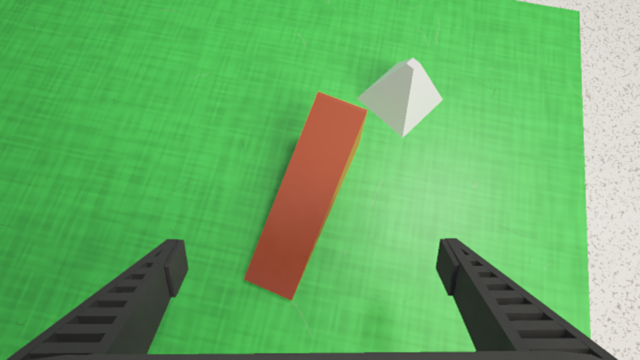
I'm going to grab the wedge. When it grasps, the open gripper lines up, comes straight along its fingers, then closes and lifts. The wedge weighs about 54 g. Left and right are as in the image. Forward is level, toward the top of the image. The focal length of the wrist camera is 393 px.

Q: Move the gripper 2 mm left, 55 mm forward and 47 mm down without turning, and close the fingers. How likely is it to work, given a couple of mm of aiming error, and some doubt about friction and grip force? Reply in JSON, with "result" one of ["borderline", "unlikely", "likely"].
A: {"result": "likely"}
